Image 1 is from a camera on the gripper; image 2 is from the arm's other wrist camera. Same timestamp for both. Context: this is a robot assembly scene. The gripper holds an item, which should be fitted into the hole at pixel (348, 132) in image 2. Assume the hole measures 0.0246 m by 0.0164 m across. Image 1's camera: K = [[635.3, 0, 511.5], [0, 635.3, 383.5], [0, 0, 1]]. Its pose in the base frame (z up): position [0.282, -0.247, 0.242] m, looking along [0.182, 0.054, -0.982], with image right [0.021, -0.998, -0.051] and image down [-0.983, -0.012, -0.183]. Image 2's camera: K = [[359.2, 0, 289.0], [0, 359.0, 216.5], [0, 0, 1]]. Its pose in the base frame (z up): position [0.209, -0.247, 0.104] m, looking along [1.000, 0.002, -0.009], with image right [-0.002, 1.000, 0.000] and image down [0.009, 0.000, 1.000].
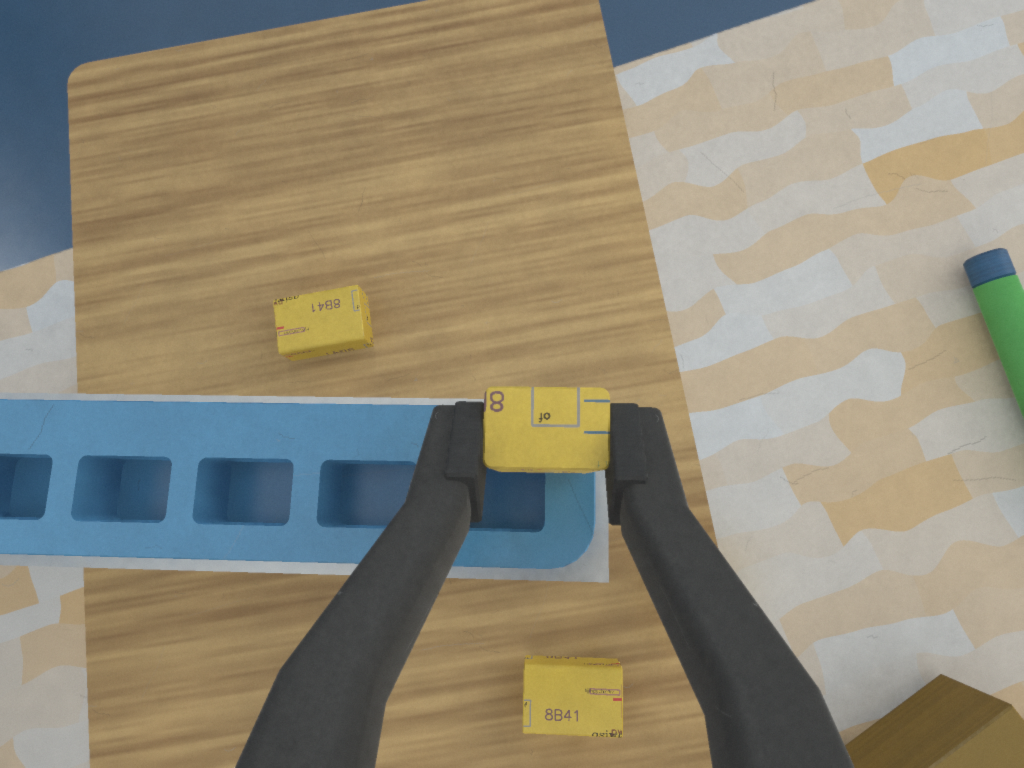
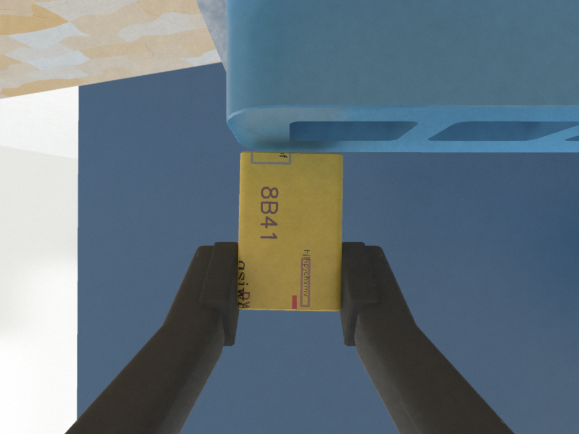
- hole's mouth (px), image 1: (494, 496)
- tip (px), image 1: (543, 440)
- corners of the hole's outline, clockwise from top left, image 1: (445, 461), (545, 463), (544, 532), (443, 530)
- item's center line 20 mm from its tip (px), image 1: (545, 434)
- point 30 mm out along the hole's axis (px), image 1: (482, 495)
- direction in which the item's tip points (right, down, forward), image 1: [0.03, 0.15, 0.99]
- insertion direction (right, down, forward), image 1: [0.05, 0.18, 0.98]
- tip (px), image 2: (291, 158)
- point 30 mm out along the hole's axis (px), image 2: (348, 275)
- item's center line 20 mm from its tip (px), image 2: (290, 239)
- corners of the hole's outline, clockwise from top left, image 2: (289, 121), (421, 121), (395, 140), (289, 140)
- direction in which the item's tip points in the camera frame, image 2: [0.02, -1.00, 0.04]
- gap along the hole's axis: 3 mm
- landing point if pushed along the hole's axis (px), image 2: (291, 145)
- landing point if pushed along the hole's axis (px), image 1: (543, 441)
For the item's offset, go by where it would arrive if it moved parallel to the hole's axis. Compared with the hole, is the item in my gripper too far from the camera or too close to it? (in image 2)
It's too far from the camera.
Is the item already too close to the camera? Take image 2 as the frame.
No
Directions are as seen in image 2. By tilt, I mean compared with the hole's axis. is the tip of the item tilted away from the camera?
yes
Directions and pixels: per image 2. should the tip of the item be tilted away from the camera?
no
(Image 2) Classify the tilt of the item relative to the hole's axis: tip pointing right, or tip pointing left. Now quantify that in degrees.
1 deg right
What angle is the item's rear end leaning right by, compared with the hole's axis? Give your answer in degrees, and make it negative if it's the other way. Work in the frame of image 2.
-1
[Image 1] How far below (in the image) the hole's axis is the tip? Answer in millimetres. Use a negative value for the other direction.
-13
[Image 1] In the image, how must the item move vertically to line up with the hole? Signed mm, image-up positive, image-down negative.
-13 mm
